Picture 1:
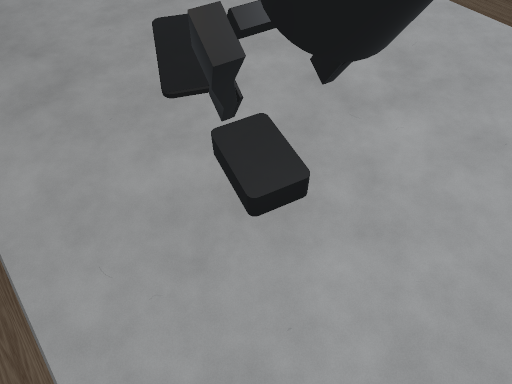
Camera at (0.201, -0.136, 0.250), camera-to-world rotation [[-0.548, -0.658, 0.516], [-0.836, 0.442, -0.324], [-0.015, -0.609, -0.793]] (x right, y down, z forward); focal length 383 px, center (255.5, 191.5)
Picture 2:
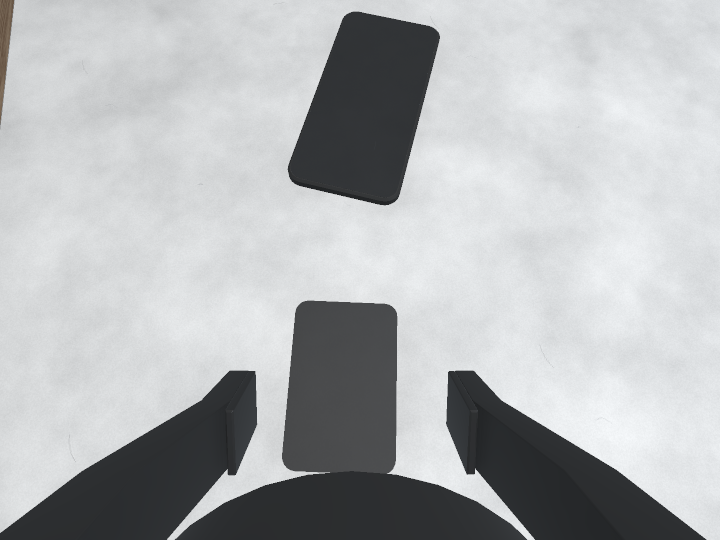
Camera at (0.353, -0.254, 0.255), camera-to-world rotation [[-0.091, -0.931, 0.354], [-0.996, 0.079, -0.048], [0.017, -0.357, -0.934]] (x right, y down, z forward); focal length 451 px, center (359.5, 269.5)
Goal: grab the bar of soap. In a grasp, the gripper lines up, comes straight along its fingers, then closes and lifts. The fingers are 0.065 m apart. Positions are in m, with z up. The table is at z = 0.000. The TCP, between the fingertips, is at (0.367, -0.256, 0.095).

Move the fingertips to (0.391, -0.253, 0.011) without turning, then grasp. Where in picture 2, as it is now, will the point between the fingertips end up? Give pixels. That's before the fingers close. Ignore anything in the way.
(343, 367)

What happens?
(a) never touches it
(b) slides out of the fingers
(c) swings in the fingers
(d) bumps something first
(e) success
e

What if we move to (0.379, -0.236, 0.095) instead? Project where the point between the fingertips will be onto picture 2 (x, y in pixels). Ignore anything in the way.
(292, 367)

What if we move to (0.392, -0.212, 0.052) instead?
(249, 357)

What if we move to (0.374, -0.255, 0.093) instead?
(348, 376)

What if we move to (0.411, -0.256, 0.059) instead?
(343, 303)

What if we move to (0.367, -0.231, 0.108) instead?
(272, 400)

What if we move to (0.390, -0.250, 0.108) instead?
(331, 324)
